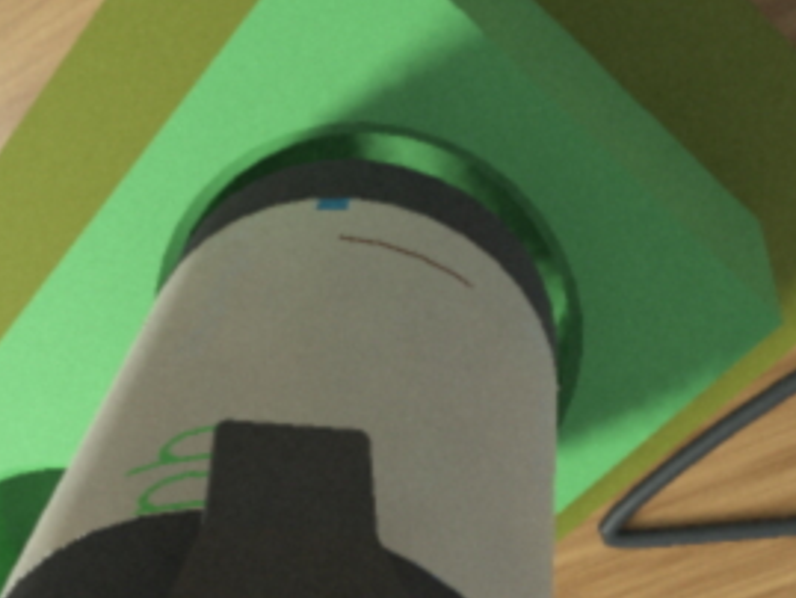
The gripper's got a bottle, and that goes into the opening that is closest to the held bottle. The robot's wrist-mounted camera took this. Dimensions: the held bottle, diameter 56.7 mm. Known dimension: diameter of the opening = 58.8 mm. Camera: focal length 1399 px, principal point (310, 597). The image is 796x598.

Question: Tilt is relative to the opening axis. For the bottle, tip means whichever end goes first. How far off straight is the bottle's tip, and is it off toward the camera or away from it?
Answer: 3°, toward the camera

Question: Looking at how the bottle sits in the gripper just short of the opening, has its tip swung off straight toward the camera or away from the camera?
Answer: Its tip has swung 3° toward the camera.
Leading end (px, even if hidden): (358, 346)
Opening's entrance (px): (363, 341)
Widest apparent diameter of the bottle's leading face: 365 px
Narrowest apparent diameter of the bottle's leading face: 326 px
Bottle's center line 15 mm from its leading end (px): (345, 398)
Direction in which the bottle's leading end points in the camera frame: [0.15, -0.61, 0.78]
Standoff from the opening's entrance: 2 mm
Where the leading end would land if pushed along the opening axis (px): (360, 341)
